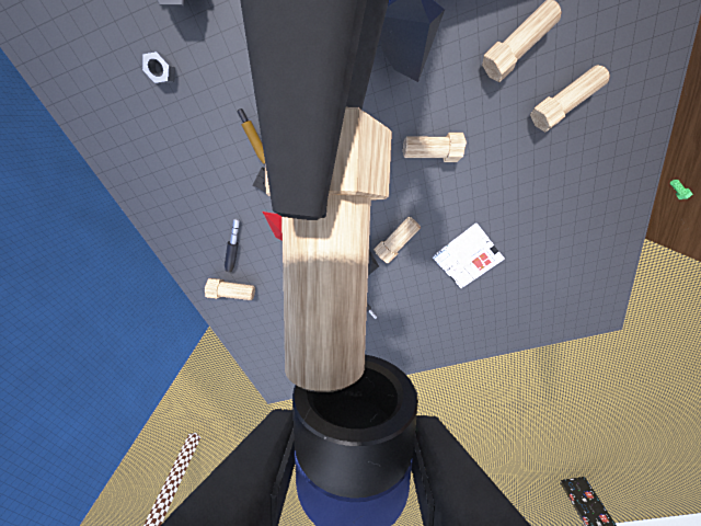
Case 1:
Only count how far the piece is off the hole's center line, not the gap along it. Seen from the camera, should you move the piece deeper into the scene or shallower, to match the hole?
Shallower
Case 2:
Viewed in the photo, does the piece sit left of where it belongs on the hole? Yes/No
Yes
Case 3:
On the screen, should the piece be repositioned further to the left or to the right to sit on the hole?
It should be repositioned further to the right.
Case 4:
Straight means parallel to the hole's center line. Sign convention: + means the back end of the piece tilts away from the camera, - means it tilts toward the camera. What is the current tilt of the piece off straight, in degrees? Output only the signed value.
+5
